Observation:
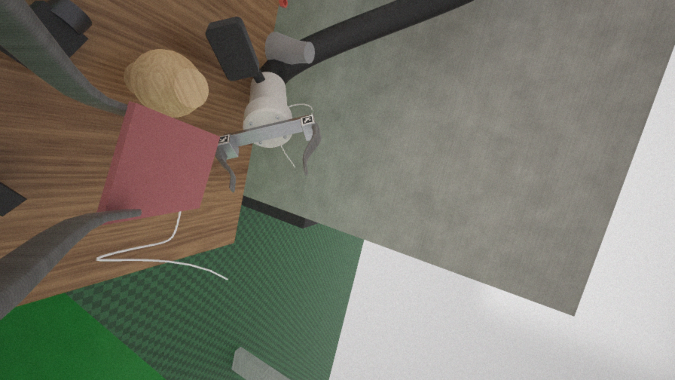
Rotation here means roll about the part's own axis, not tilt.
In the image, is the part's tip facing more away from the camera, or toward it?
Away

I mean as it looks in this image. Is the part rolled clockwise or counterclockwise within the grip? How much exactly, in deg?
Clockwise, 16°

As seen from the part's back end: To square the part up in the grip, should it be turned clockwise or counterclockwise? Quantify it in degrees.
Counterclockwise, 16°
